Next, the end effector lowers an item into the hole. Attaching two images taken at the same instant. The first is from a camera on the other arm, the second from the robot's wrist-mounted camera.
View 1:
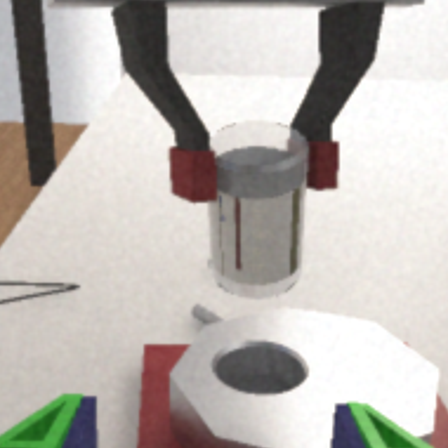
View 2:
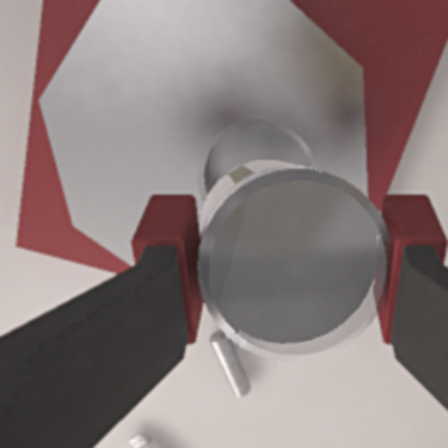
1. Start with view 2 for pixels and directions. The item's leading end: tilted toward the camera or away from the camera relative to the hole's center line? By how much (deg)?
Away, 13 deg

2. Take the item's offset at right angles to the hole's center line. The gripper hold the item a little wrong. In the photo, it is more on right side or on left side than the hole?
Right side

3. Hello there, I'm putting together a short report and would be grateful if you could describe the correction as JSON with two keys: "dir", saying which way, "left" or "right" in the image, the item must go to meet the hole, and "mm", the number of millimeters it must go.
{"dir": "left", "mm": 4.6}

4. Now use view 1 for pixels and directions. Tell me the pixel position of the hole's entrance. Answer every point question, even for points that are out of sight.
x=260, y=366

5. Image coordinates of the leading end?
x=256, y=272

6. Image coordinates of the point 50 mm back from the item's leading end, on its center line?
x=256, y=166

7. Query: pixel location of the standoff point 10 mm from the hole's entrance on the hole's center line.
x=261, y=346

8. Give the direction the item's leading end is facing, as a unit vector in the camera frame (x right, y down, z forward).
[0.03, 0.75, 0.66]

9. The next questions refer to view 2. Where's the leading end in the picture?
x=265, y=224

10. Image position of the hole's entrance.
x=257, y=180

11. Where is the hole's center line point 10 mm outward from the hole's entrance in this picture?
x=256, y=188

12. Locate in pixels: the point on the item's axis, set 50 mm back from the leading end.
x=291, y=260

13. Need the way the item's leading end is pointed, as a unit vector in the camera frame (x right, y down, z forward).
[-0.14, -0.22, 0.97]

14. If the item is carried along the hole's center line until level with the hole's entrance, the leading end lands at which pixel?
x=270, y=180

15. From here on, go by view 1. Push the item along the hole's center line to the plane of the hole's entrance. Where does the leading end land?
x=250, y=368

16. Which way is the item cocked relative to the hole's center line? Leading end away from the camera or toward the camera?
Away

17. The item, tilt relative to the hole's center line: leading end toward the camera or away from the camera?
Away

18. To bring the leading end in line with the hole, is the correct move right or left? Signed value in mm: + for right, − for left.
4.2

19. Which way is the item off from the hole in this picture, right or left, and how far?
Left, 4.2 mm
